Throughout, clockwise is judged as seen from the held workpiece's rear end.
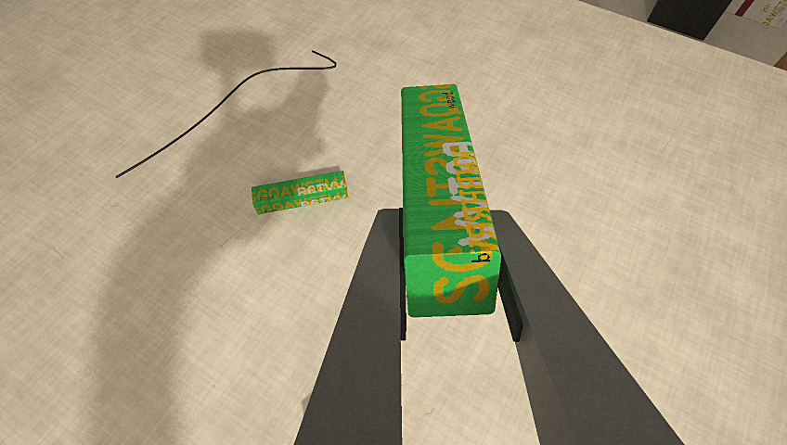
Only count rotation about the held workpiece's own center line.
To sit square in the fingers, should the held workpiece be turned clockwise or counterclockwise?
Clockwise
